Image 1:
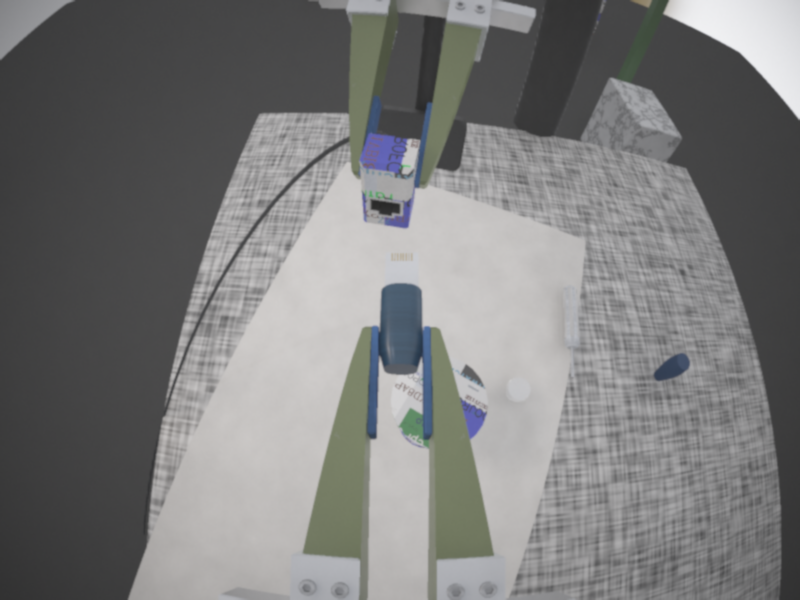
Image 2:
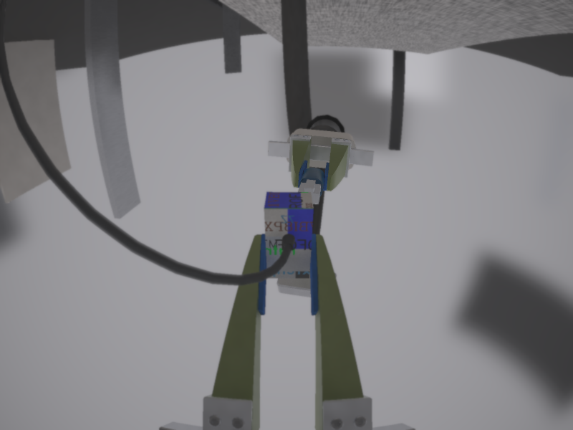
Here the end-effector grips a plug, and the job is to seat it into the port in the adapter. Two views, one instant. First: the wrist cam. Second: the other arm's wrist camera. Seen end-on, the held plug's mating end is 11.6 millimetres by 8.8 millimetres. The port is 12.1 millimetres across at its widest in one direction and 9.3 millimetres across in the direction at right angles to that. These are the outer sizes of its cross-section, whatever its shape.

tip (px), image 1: (401, 257)
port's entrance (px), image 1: (385, 206)
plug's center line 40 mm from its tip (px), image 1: (400, 360)
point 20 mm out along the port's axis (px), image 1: (374, 248)
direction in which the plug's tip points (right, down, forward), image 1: [0.01, -0.87, 0.49]
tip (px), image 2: (308, 197)
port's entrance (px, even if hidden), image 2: (288, 218)
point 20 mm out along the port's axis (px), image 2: (288, 199)
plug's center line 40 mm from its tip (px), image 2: (314, 176)
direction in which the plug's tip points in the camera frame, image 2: [-0.17, 0.41, -0.90]
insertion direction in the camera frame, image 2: [-0.01, 0.50, -0.87]
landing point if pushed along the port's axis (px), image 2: (310, 218)
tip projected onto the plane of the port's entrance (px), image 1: (411, 211)
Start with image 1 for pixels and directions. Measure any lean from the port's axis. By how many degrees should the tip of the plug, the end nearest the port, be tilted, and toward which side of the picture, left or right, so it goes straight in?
9° to the right
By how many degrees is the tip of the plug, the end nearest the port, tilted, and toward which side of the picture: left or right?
9° to the left
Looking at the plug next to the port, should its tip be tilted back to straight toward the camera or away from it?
Its tip should be tilted back toward the camera.
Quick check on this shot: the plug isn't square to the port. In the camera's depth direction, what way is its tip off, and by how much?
Away from the camera, 6°
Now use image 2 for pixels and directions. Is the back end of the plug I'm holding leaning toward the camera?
No.
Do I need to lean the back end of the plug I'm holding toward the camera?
Yes.
